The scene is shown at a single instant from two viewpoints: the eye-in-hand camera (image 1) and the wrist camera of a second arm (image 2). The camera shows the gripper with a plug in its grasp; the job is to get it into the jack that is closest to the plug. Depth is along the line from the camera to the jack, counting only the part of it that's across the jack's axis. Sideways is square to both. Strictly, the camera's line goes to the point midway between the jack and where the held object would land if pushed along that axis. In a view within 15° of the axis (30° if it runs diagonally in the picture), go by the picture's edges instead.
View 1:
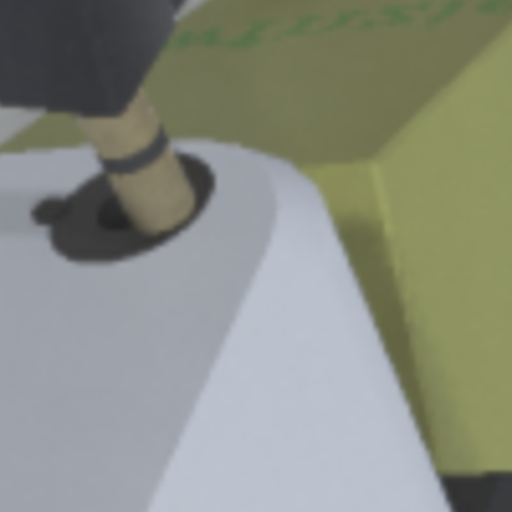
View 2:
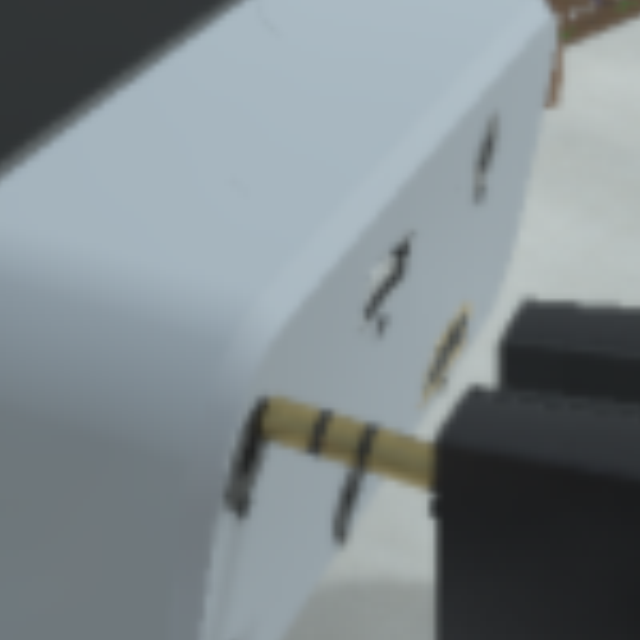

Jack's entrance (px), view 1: (131, 207)
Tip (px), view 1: (167, 217)
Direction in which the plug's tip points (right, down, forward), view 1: [0.28, 0.66, 0.70]
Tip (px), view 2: (263, 415)
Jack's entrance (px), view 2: (249, 454)
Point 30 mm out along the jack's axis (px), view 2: (639, 583)
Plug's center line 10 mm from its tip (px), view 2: (392, 454)
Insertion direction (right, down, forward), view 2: [-0.91, -0.34, 0.26]
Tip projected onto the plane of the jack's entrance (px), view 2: (260, 415)
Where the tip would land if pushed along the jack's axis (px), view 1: (168, 220)
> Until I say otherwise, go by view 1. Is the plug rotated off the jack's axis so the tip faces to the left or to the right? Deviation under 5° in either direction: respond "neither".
neither
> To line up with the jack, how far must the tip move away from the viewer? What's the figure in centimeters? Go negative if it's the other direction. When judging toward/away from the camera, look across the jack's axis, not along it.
+0.3
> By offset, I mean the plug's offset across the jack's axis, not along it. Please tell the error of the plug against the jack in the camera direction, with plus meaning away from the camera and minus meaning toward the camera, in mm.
-3 mm
